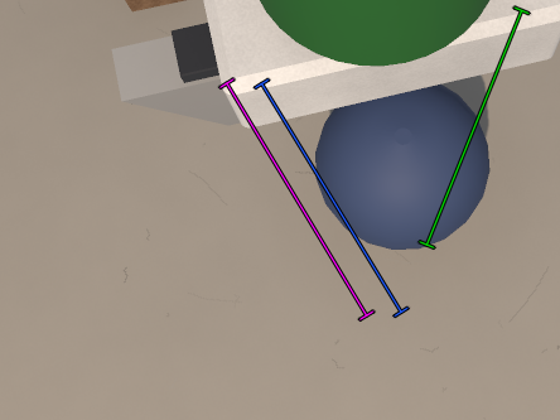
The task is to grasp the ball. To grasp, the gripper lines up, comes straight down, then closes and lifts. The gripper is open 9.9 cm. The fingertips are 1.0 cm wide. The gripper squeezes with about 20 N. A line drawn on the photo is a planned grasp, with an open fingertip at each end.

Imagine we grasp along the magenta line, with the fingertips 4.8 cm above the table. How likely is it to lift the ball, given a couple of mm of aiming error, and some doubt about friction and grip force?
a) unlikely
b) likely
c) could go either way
a
